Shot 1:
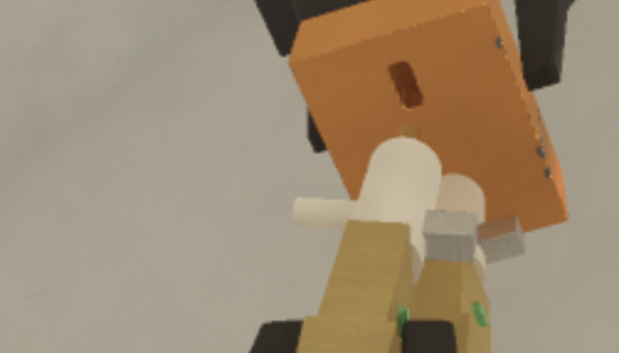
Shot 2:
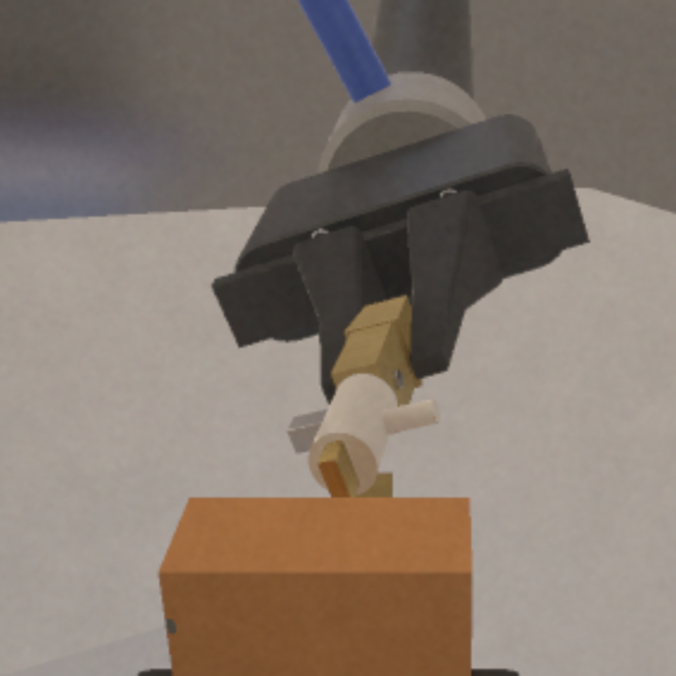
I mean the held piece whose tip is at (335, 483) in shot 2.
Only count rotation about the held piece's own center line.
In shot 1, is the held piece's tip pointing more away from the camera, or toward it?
away

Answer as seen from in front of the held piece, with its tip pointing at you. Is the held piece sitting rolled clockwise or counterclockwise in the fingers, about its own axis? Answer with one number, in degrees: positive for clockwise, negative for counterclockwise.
0
